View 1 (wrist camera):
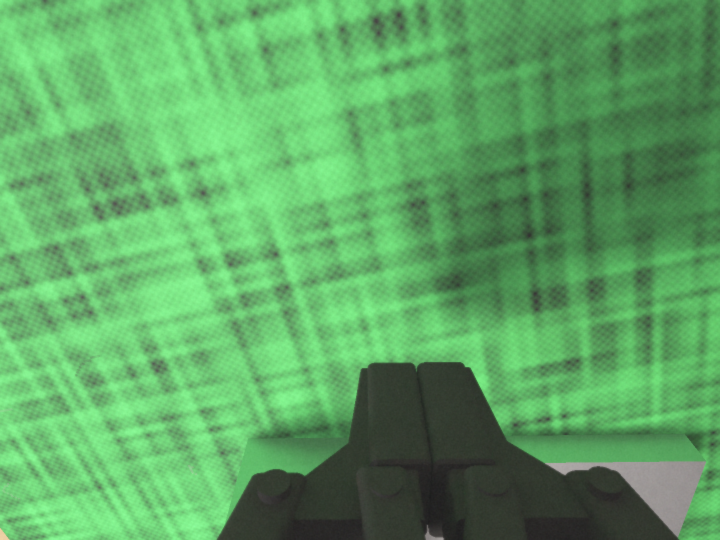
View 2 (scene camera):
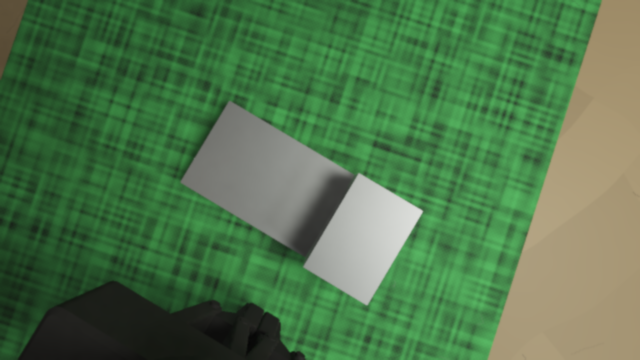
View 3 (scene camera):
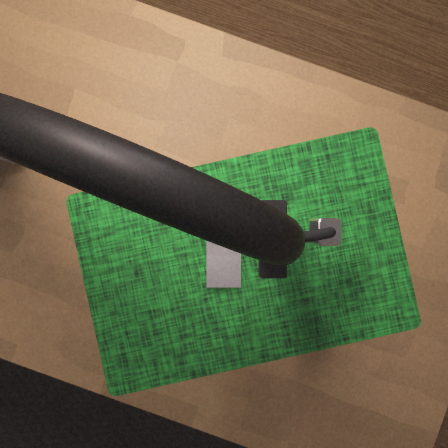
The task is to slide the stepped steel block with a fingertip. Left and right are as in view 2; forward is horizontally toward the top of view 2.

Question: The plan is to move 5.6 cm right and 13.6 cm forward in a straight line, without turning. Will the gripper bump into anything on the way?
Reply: Yes
